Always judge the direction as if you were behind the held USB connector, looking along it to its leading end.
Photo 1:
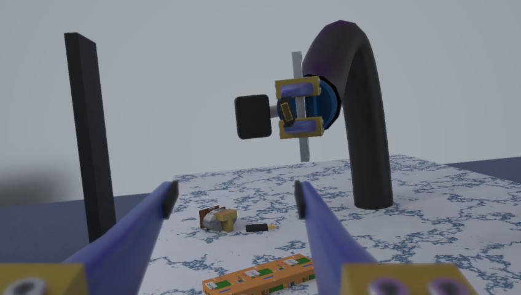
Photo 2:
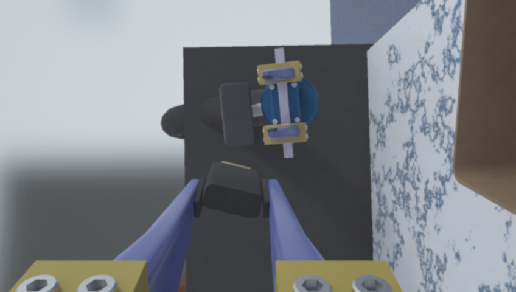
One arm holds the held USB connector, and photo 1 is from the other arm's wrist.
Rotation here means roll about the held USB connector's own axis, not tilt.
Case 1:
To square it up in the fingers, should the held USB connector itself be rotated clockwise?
no
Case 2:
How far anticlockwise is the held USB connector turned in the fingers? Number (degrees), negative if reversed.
-14.0
